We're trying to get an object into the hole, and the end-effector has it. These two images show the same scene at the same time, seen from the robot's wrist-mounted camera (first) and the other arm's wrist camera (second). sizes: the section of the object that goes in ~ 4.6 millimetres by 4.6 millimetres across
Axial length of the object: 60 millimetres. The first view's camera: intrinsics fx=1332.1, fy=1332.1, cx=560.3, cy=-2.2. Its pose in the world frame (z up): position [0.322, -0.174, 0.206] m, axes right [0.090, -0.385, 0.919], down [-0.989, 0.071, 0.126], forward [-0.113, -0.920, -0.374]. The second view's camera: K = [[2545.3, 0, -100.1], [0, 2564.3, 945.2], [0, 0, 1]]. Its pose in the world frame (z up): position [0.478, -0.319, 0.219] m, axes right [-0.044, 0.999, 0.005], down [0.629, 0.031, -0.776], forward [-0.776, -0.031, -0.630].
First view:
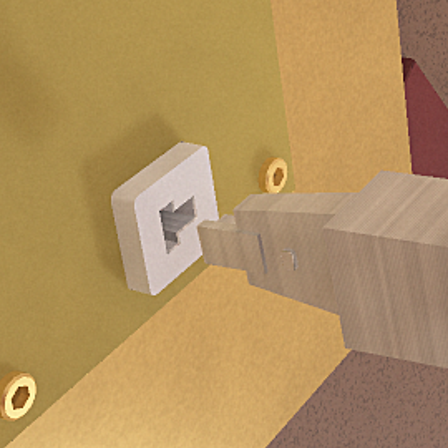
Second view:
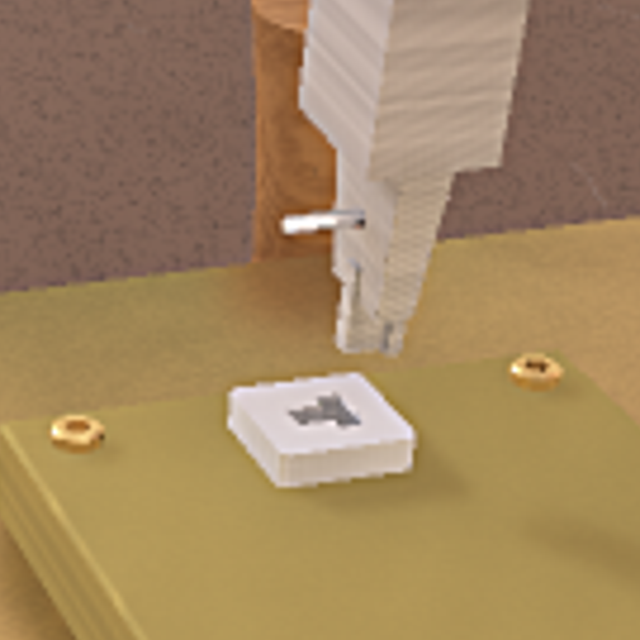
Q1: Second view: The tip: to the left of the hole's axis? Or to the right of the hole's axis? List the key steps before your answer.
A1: Tip at (364, 345), hole at (322, 413)
Gap along the axis ≈ 6.6 mm
Pushed straight in, it lands at (355, 416)
Its miss has a component of 33.2 px right
Scale that way ≈ 11.73 px/mm
Offset = 33.2 / 11.73 = 2.8 mm
Answer: Right

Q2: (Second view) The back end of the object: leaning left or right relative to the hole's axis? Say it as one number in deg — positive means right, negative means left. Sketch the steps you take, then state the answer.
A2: Tip at (364, 345)
20 mm back along its center line: (399, 117)
If it were straight, that would be at (394, 111)
The difference has a component of 5.4 px right
At about 12.77 px/mm, that's 5.4 / 12.77 = 0.4 mm
Its back end leans asin(0.4 / 20) = 1° that way, so its tip points left
Answer: 1

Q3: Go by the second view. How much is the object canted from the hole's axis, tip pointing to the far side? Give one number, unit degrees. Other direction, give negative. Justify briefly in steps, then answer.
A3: Tip at (364, 345)
20 mm back along its center line: (399, 117)
If it were straight, that would be at (394, 111)
The difference has a component of 5.7 px to the near side
At about 4.74 px/mm, that's 5.7 / 4.74 = 1.2 mm
Its back end leans asin(1.2 / 20) = 3° that way, so its tip points to the far side
Answer: 3
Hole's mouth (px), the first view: (179, 219)
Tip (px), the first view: (213, 233)
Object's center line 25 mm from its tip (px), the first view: (419, 267)
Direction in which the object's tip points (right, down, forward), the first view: [-0.92, -0.06, 0.39]
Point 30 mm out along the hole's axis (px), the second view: (363, 65)
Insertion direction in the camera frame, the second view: [0.00, 0.78, 0.63]
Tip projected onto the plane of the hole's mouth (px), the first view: (163, 221)

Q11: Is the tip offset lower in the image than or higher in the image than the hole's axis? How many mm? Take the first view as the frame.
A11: Lower, 0.6 mm

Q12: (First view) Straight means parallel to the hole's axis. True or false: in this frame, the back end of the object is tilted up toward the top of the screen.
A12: True

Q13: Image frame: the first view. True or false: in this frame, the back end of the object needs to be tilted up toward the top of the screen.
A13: False

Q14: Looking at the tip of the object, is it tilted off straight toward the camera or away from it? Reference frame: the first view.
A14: Away
